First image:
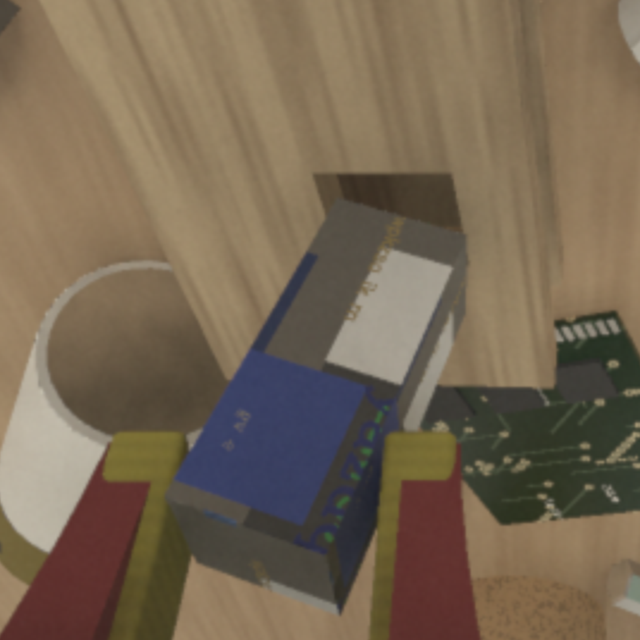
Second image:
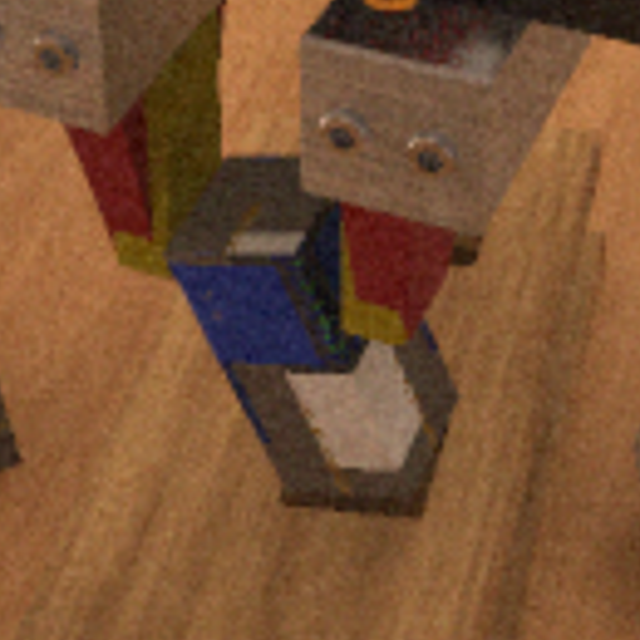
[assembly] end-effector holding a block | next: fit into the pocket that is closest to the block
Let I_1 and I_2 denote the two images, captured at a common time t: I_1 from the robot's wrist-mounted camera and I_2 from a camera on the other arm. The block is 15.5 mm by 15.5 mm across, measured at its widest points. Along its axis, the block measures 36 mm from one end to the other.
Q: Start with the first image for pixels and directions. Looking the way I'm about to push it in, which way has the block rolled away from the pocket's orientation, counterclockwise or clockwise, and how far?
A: Clockwise, 8.6°.
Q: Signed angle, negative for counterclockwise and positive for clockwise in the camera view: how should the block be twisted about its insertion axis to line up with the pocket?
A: -8.6°
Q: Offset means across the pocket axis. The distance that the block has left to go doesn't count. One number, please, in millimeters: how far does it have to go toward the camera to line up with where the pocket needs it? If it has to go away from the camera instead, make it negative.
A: +0.8 mm
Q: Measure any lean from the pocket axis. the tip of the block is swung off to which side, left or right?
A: right
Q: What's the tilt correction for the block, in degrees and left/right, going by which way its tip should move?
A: 11.5° left
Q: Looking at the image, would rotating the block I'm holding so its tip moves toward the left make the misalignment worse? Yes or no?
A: No
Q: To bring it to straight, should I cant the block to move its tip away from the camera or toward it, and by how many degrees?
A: Tip away from the camera, 5.6°
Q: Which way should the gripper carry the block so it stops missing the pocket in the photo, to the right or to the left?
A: It should carry it to the left.
